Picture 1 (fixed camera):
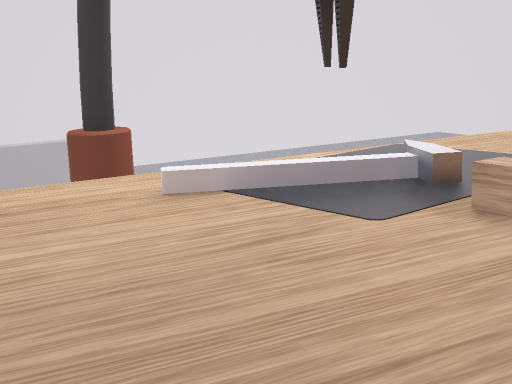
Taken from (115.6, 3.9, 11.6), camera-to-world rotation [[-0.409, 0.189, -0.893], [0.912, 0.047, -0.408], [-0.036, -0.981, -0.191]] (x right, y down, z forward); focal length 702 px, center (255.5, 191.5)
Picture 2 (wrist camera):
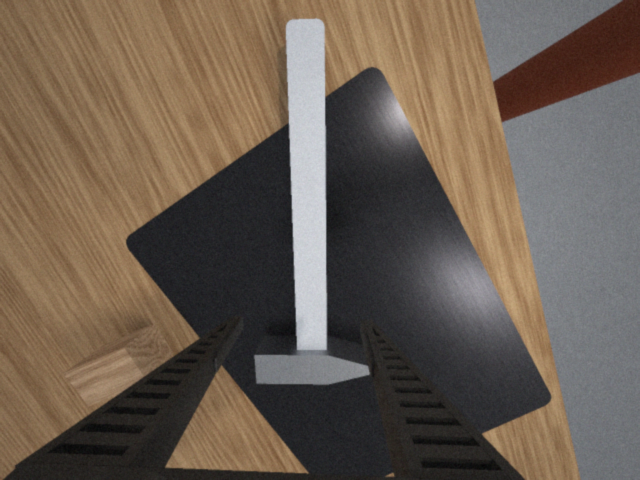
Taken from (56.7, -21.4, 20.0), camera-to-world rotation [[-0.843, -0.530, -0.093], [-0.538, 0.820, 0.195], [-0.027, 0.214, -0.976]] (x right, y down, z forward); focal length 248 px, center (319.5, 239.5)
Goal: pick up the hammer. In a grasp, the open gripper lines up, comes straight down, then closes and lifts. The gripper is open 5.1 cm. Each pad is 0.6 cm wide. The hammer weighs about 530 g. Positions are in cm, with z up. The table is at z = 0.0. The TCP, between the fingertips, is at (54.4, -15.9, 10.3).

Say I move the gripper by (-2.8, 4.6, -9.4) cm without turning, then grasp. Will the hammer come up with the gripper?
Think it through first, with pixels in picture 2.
Open fingertips: (281, 319) and (341, 321)
Their height above the table: 0.9 cm
Way in: clear.
The fingers overlap it by 1.1 cm from their tips.
Width at the pads: 2.3 cm
Once gripped, the pads press on it head-on.
Weight: about 530 g
Center of mass: (308, 341), 1.7 cm horizontally from the middle of where it's gripped
The pads can hold that.
Answer: Yes.
